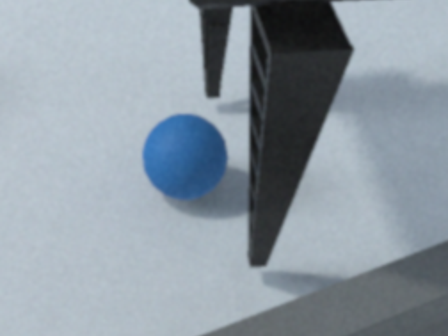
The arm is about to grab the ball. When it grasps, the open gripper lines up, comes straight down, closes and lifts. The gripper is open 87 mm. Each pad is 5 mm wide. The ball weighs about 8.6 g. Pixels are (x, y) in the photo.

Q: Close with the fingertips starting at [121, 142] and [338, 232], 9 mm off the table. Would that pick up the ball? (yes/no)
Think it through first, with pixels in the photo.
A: Way in: clear.
The fingers overlap it by 21 mm from their tips.
Width at the pads: 29 mm
Once gripped, the pads press on it head-on.
Weight: about 8.6 g
Center of mass: [185, 157], 1 mm horizontally from the middle of where it's gripped
The pads can hold that.
Answer: yes
